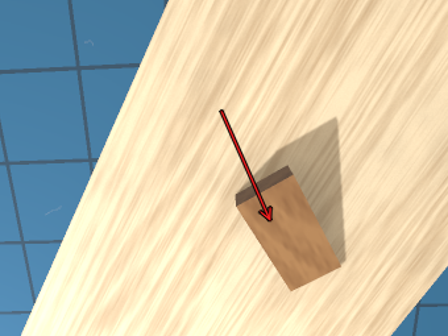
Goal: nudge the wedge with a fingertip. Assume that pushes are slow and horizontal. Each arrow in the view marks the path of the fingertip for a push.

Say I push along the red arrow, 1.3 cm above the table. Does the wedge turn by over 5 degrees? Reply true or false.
true
